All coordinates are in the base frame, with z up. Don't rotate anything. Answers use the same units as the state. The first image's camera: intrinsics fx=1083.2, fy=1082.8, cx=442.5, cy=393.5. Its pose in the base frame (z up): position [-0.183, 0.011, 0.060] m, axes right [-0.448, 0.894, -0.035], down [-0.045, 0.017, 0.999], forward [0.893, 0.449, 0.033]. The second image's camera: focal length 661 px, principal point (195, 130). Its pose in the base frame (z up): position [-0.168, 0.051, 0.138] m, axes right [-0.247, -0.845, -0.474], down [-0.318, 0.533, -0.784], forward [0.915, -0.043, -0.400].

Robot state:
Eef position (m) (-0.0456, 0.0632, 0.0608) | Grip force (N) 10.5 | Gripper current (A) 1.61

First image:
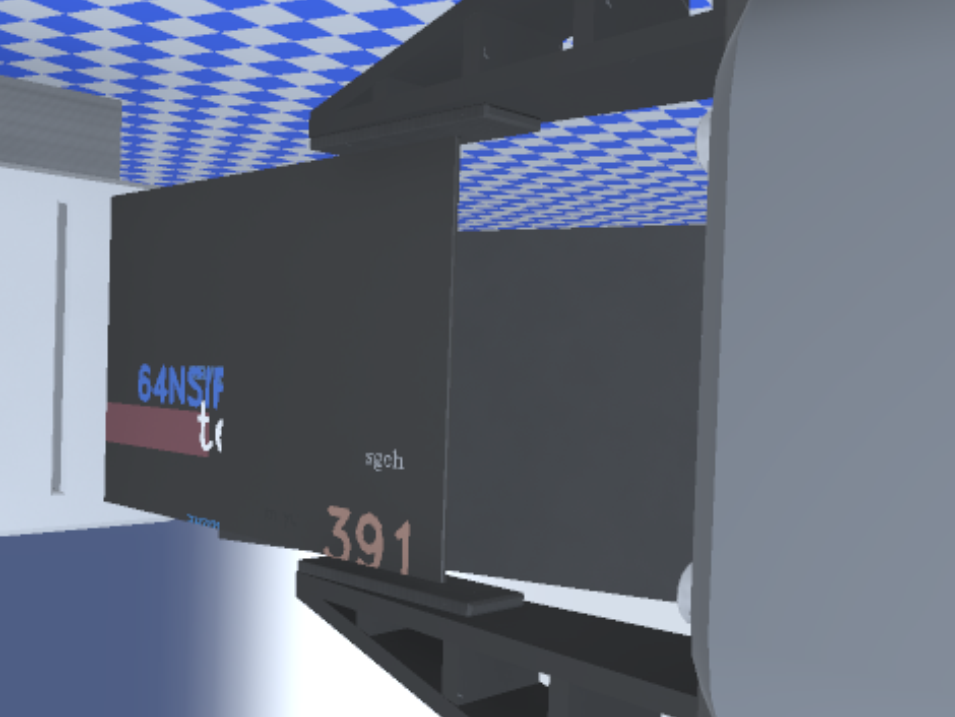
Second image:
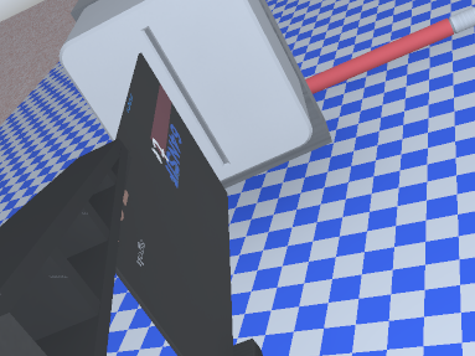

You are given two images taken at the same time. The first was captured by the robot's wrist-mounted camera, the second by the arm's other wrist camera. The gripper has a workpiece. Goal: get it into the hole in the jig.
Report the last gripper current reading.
1.61 A
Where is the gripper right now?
(-0.0456, 0.0632, 0.0608)
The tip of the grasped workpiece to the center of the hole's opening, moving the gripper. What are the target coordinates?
(-0.0278, 0.0574, 0.0608)
